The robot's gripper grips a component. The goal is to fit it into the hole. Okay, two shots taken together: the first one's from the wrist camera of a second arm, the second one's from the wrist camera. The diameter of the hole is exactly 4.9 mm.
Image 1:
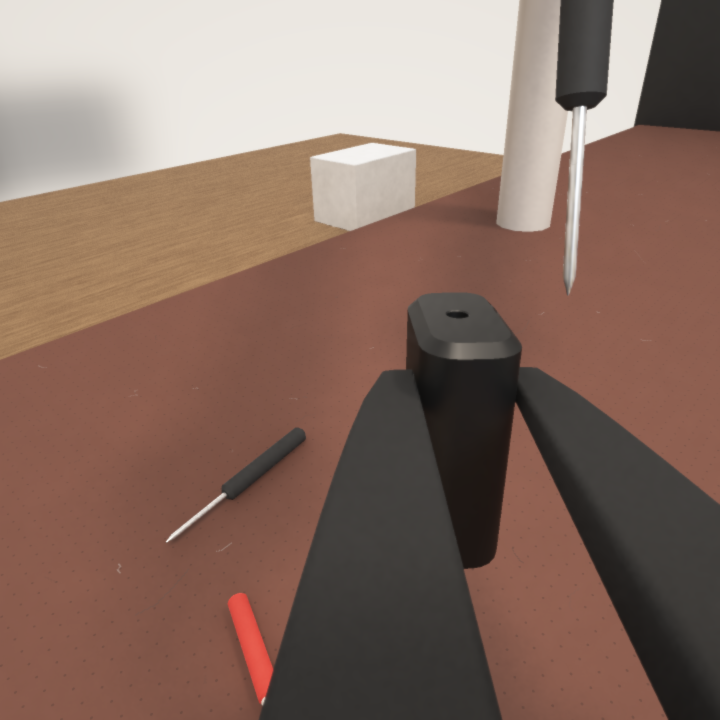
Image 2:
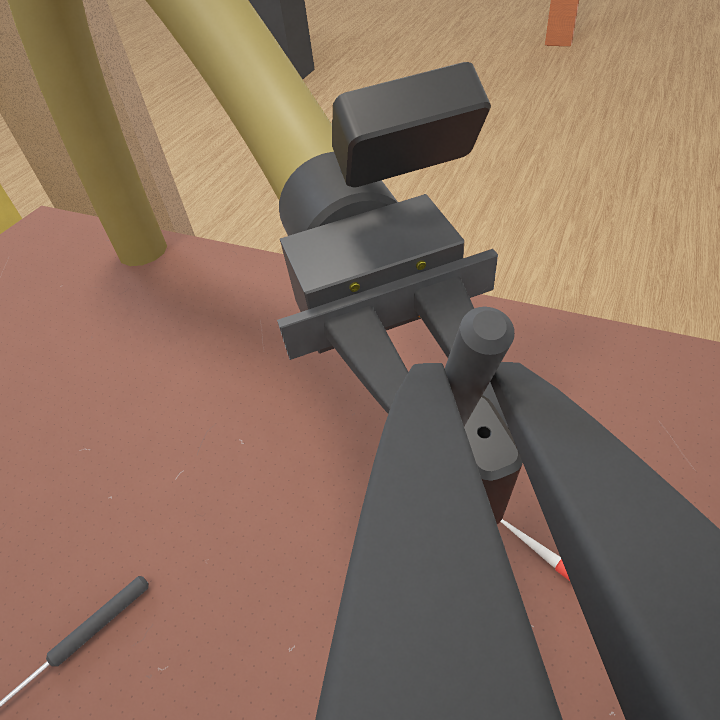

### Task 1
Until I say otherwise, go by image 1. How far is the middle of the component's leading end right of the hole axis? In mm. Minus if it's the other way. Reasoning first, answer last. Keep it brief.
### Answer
Leading end at (567, 295), hole at (457, 314)
Gap along the axis ≈ 2.3 mm
Pushed straight in, it lands at (566, 305)
Its miss has a component of 107.1 px right
Scale that way ≈ 4.57 px/mm
Offset = 107.1 / 4.57 = 23.4 mm
Final answer: +23.4

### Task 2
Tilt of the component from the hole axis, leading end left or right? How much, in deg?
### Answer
right, 4°

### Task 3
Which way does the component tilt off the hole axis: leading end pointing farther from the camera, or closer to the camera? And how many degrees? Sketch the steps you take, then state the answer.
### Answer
If it were straight, the component would be seen about 73° from end-on
It's seen about 84° from end-on
Its rear end leans 84 - 73 = 11° farther from the camera, so its leading end points closer to the camera
Final answer: closer, 11°

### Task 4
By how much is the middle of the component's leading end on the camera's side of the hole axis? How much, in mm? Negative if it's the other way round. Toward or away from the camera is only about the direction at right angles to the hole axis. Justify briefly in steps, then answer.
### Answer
Image 1: leading end at (567, 295), hole at (457, 314)
Image 2: leading end at (425, 464), hole at (484, 432)
Let g be the gap along the axis, d the offset away from image 1's camera, and s the offset to the right in image 1
s ≈ 23.4 mm
In image 1 it looks 5.6 mm out along the axis: 0.94 g + 0.34 d - 0.03 s = 5.6
In image 2 it looks -16.1 mm out along the axis: 0.5 g - 0.81 d - 0.31 s = -16.1
Solving: g = 2.3 mm, d = 12.3 mm
Final answer: -12.3

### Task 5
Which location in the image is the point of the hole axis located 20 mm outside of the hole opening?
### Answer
(463, 222)

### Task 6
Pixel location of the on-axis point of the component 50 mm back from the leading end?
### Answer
(583, 55)

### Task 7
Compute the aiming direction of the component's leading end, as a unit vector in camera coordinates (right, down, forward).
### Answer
[0.02, 0.98, 0.22]

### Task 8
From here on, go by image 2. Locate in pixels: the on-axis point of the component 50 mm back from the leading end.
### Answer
(446, 420)

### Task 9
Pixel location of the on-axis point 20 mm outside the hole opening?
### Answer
(490, 403)

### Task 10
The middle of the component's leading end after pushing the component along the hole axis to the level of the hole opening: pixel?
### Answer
(425, 467)
